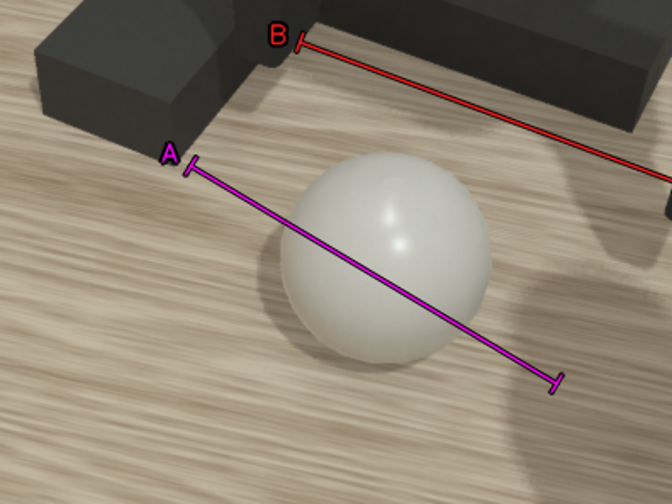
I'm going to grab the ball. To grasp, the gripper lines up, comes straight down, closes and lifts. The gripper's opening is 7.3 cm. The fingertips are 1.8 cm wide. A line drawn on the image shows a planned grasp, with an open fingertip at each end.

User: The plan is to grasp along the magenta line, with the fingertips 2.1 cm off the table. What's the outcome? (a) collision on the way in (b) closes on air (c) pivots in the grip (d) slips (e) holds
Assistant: e
